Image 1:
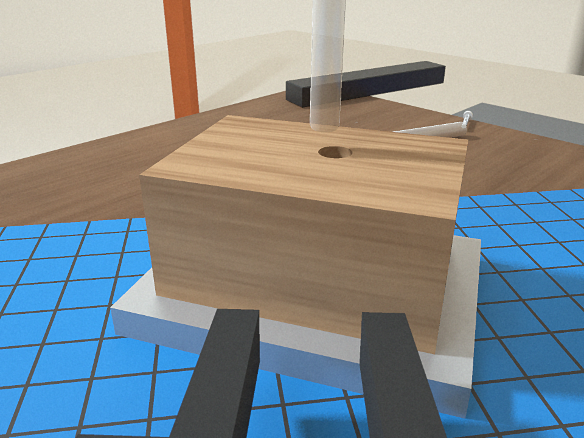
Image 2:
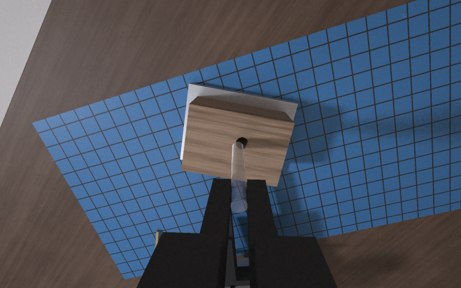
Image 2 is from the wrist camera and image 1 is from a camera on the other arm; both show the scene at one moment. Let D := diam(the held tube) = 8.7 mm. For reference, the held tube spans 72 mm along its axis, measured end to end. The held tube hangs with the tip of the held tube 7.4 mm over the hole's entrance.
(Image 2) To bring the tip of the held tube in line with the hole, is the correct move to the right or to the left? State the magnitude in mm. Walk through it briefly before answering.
Tip at [237, 146], hole at [242, 143]
Gap along the axis ≈ 7.4 mm
Pushed straight in, it lands at [237, 143]
Its miss has a component of 4.3 px to the left
Scale that way ≈ 1.24 px/mm
Offset = 4.3 / 1.24 = 3.5 mm
Answer: Right, 3.5 mm
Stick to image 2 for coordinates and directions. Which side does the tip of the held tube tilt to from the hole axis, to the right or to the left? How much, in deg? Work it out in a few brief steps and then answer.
Tip at [237, 146]
50 mm back along its center line: [238, 181]
If it were straight, that would be at [237, 177]
The difference has a component of 1.2 px to the right
At about 1.73 px/mm, that's 1.2 / 1.73 = 0.7 mm
Its back end leans asin(0.7 / 50) = 1° that way, so its tip points to the left
Answer: Left, 1°
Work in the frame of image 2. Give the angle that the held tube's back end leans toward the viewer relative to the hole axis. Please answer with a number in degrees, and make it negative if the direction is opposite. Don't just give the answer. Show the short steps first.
If it were straight, the held tube would be seen about 21° from end-on
It's seen about 24° from end-on
Its back end leans 24 - 21 = 3° away from the viewer, so its tip points toward the viewer
Answer: -3
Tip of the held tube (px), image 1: [324, 127]
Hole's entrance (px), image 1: [335, 152]
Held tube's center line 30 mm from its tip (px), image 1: [328, 20]
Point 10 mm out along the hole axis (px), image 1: [336, 119]
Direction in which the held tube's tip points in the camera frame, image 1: [-0.01, 0.86, 0.51]
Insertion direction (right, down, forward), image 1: [0.00, 0.89, 0.46]
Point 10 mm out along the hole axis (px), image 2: [242, 147]
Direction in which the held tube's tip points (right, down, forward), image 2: [0.02, -0.38, 0.92]
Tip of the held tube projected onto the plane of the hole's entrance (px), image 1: [323, 151]
